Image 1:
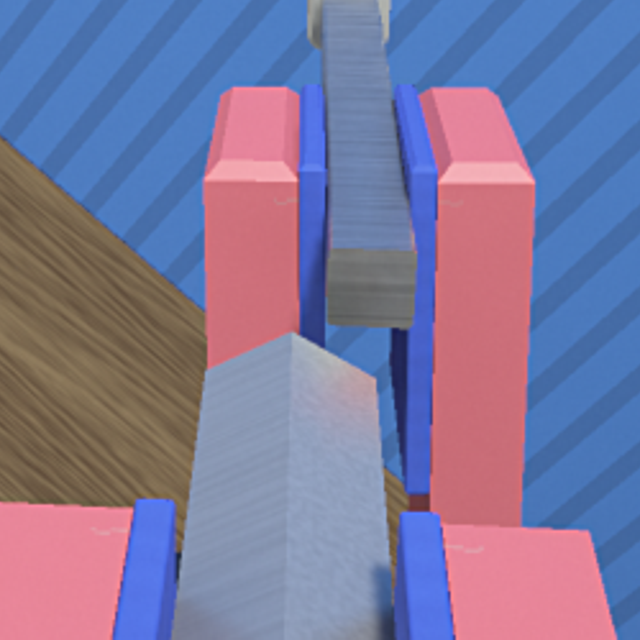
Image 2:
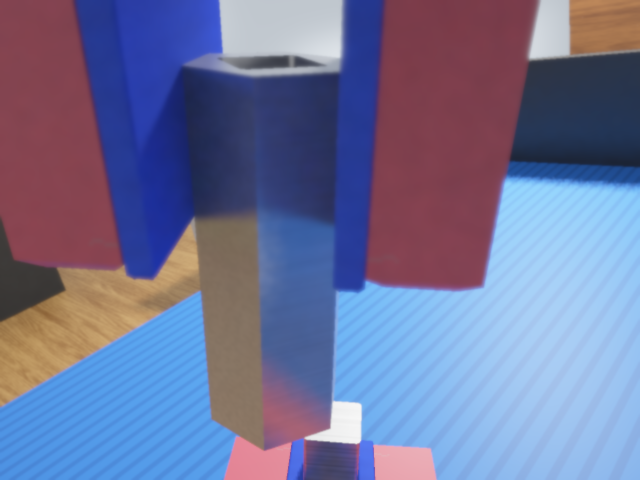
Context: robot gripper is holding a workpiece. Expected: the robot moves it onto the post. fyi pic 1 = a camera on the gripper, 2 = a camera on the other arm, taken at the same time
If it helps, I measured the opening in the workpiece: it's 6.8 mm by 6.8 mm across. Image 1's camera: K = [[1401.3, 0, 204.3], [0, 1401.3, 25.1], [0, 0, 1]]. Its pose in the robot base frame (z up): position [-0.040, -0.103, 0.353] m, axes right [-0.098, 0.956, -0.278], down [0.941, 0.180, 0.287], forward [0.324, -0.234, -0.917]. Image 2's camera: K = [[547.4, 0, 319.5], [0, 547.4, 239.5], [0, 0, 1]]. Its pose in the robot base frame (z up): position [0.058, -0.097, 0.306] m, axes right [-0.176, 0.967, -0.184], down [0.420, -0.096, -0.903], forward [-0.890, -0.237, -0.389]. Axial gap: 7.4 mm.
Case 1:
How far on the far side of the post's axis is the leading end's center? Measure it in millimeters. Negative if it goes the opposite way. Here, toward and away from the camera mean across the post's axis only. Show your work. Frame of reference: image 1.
Image 1: leading end at x=288, y=414, post at x=371, y=288
Image 2: leading end at x=276, y=402, post at x=333, y=420
Let g be the gap along the axis, d the offset away from image 1's camera, and s the offset to the right in image 1
s ≈ -6.0 mm
In image 1 it looks 8.1 mm out along the axis: 0.49 g + 0.87 d + 0.05 s = 8.1
In image 2 it looks 1.4 mm out along the axis: 0.72 g - 0.69 d + 0.02 s = 1.4
Solving: g = 7.4 mm, d = 5.5 mm
Final answer: 5.5

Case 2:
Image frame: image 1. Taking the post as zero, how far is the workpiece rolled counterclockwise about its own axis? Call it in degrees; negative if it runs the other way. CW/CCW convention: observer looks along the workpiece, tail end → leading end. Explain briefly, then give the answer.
Across its leading end, its midline runs from x=210, y=448 to x=370, y=378
Matched to the post, that would run from x=198, y=410 to x=380, y=418
So it's rolled about 30° counterclockwise
Final answer: 30
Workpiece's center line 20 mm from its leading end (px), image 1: x=283, y=623
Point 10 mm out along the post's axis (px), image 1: x=377, y=364
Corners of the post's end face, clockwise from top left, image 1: x=328, y=247, x=417, y=250, x=413, y=328, x=326, y=325
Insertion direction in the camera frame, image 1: [0.07, -0.32, 0.95]
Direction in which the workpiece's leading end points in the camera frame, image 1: [0.07, -0.32, 0.95]
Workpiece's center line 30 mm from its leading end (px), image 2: x=271, y=104
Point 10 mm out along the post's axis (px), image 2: x=336, y=350
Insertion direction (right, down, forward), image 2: [-0.02, 0.90, 0.43]
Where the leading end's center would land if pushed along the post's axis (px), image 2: x=276, y=456
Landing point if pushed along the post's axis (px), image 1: x=290, y=355

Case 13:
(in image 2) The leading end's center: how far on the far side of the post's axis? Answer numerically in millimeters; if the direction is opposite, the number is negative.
-5.3
